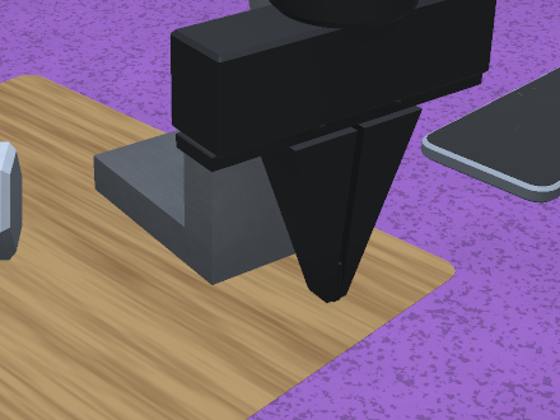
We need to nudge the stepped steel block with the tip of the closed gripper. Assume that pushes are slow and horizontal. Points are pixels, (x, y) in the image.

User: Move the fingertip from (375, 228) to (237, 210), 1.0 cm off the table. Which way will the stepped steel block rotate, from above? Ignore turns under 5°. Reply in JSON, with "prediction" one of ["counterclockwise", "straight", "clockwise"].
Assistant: {"prediction": "clockwise"}
